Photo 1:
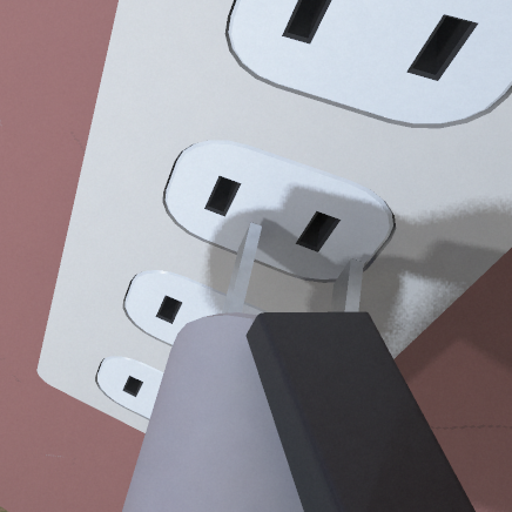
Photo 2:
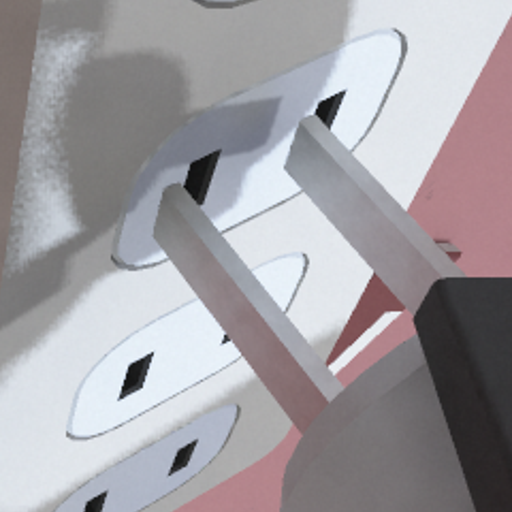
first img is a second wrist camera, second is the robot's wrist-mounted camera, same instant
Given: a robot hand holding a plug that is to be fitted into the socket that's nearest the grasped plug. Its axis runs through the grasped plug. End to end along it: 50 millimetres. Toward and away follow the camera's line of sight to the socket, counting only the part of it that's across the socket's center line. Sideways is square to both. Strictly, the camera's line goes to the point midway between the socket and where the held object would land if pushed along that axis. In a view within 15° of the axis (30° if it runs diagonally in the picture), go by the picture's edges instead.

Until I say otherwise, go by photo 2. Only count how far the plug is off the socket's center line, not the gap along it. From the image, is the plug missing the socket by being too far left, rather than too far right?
Yes

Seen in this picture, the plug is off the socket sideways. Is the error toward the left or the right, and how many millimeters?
Toward the left, 3 mm

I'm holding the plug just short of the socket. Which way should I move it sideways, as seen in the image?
Right.

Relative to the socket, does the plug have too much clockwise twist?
No.

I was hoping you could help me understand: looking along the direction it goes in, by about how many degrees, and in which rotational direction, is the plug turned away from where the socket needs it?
2.1° counterclockwise

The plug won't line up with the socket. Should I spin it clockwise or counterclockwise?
Spin it 2.1° clockwise.

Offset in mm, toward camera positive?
6 mm

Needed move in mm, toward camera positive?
-6 mm
